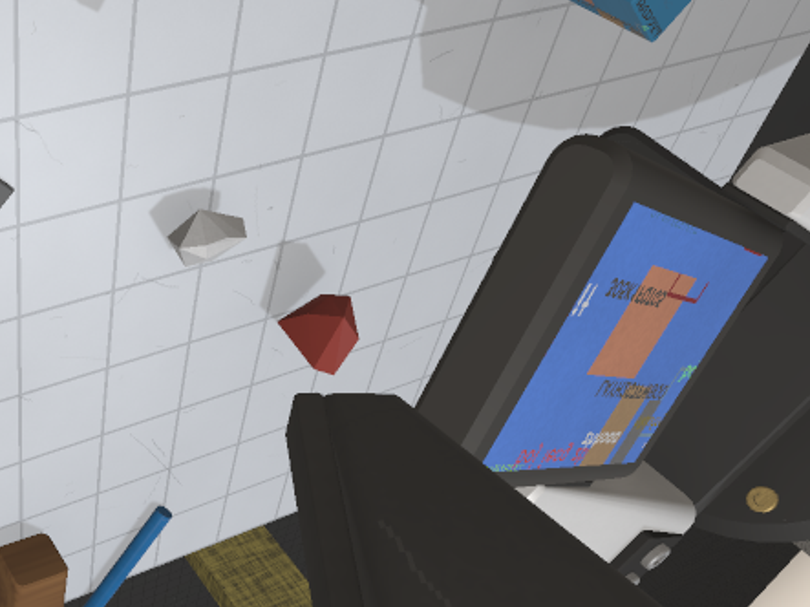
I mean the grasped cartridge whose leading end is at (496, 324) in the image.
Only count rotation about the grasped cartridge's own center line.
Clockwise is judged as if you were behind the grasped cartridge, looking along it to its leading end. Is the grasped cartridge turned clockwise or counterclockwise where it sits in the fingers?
Clockwise
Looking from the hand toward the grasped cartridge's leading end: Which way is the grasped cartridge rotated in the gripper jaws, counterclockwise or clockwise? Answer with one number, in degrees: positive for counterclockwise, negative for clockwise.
-10
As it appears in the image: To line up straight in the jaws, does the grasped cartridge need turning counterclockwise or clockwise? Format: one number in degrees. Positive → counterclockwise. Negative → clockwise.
-10
